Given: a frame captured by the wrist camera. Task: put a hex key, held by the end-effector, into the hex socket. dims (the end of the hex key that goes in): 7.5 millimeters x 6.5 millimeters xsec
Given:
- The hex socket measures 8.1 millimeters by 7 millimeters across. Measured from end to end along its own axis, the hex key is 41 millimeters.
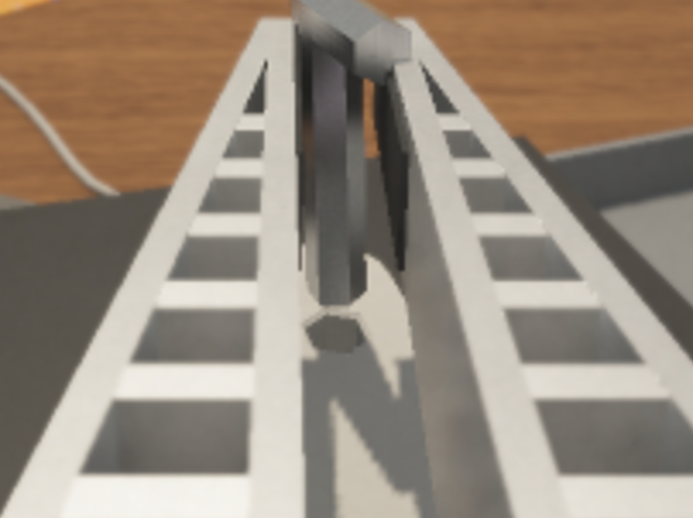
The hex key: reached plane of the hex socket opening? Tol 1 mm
no
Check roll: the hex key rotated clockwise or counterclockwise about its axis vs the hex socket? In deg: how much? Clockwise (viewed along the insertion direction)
counterclockwise, 7.8 degrees
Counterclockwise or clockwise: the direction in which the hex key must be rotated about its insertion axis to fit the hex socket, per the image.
clockwise
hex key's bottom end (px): (336, 293)
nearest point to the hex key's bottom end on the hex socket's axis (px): (336, 293)
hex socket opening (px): (335, 330)
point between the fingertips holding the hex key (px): (336, 68)
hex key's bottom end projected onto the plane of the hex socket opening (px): (335, 330)
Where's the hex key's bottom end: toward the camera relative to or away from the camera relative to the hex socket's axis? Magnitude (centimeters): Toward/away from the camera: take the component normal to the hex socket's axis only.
0.0 cm
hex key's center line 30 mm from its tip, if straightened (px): (340, 75)
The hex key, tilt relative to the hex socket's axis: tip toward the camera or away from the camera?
toward
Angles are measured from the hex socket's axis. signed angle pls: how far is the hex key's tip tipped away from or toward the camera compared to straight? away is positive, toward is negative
-1.5°
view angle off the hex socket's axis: 52.0 degrees
